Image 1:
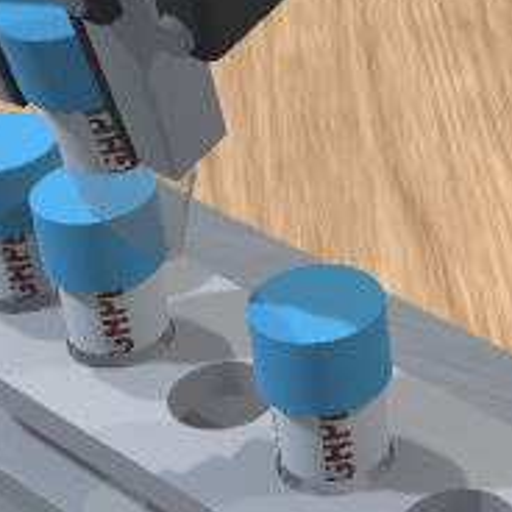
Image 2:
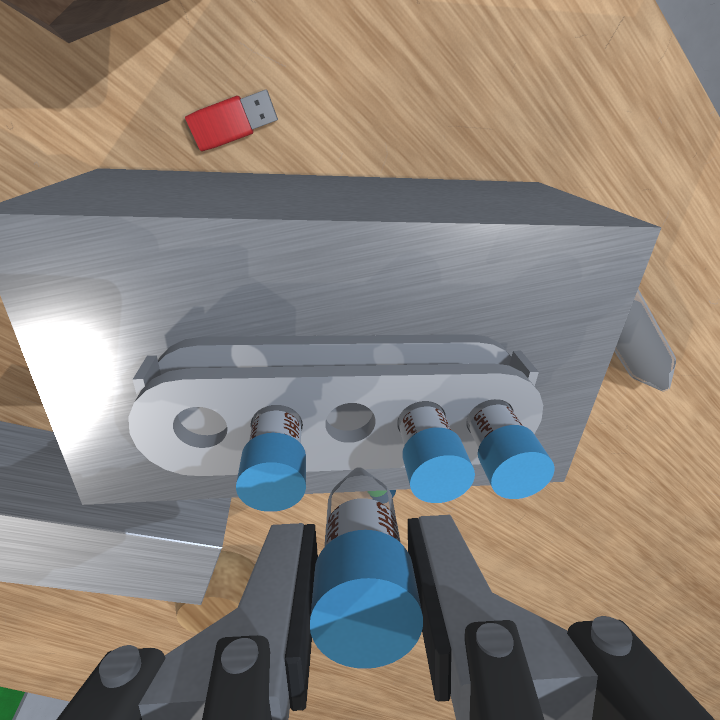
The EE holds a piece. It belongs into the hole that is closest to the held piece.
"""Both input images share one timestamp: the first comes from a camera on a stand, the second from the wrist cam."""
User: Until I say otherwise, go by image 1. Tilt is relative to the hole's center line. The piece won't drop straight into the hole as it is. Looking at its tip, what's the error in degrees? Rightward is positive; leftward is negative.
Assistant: +9°
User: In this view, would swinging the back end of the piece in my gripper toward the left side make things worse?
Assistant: Yes
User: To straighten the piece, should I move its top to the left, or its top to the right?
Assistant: Top to the right
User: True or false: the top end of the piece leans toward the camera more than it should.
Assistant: True
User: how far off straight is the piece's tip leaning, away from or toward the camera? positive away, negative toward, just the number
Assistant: +12°
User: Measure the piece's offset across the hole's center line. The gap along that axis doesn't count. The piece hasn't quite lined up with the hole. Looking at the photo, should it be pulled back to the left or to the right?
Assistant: It should be pulled back to the right.
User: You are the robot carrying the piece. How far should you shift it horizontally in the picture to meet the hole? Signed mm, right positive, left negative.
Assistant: +4 mm
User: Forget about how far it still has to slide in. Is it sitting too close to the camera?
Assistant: Yes
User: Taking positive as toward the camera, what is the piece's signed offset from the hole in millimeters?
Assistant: +3 mm
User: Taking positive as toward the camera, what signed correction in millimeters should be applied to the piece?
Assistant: -3 mm
